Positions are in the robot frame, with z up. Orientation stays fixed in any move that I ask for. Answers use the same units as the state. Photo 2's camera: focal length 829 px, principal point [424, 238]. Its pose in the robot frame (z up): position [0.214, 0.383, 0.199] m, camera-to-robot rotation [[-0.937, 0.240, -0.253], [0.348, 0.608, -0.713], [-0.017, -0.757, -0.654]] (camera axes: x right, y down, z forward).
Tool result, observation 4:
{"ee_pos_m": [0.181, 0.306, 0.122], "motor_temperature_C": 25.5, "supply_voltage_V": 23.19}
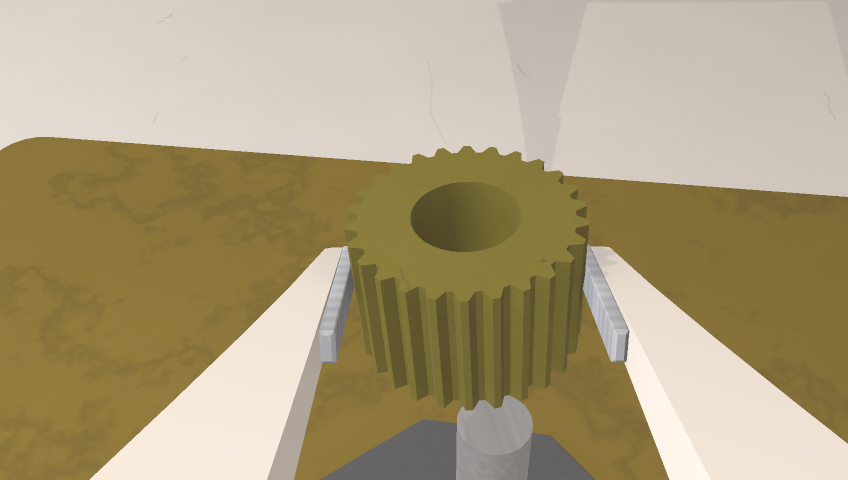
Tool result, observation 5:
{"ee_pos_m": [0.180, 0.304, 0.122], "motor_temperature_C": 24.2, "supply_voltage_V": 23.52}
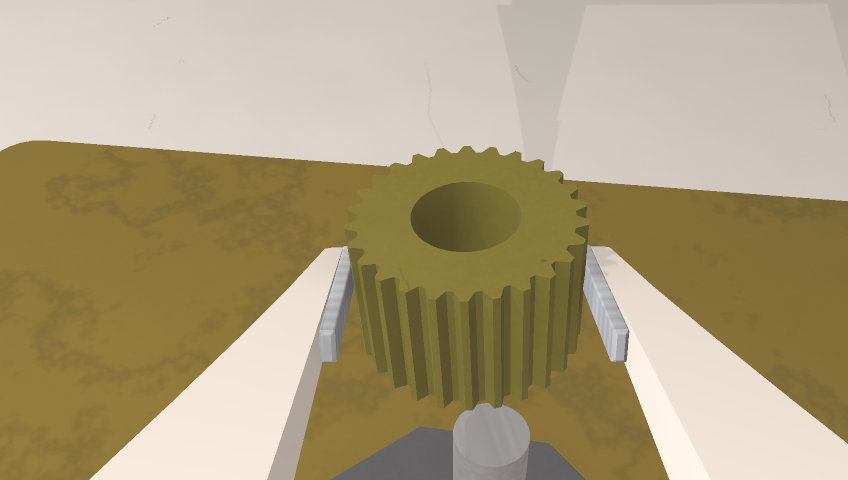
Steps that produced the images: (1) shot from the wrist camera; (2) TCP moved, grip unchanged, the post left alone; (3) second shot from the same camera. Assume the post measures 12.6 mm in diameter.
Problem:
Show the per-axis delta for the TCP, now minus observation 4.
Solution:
[-0.001, -0.002, 0.000]
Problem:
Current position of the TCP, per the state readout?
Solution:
[0.180, 0.304, 0.122]
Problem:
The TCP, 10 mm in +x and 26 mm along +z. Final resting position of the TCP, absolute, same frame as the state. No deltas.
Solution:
[0.190, 0.304, 0.148]
